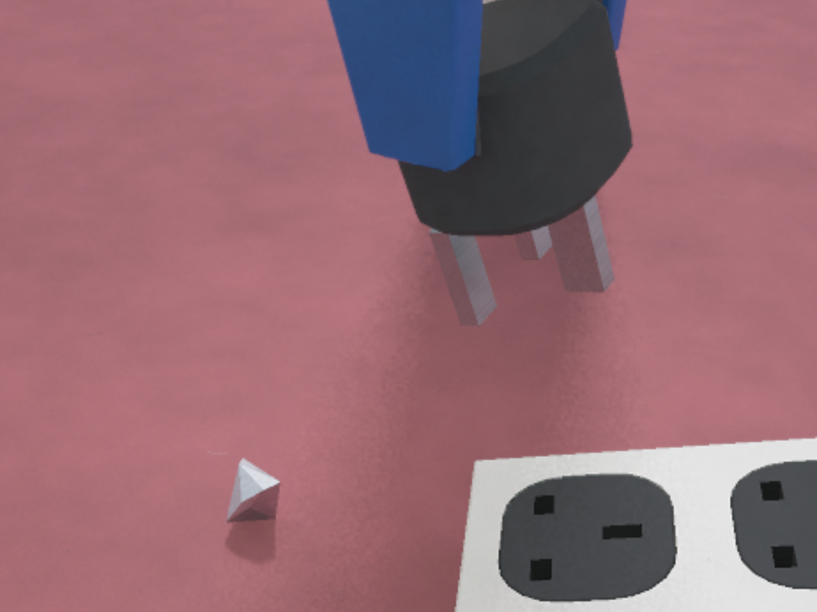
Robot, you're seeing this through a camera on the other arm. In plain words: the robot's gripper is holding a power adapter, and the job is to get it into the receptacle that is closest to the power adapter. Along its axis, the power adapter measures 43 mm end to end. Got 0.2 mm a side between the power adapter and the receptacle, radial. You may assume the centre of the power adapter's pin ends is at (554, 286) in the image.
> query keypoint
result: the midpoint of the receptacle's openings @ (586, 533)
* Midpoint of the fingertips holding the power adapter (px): (502, 101)
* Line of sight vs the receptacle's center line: 51.1°
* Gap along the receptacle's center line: 57.3 mm
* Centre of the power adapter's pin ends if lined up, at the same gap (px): (564, 284)
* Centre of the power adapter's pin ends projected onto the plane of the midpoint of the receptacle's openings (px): (578, 535)
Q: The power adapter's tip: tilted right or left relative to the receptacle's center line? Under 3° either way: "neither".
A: Right
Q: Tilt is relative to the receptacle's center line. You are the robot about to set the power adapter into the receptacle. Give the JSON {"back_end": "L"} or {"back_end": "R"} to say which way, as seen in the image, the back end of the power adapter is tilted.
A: {"back_end": "L"}
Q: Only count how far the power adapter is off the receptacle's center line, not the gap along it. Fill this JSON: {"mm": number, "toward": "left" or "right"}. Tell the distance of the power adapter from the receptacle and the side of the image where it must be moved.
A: {"mm": 1.8, "toward": "right"}
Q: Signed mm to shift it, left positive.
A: -1.8 mm
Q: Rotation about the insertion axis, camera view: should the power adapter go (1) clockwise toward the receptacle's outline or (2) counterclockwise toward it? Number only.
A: 2
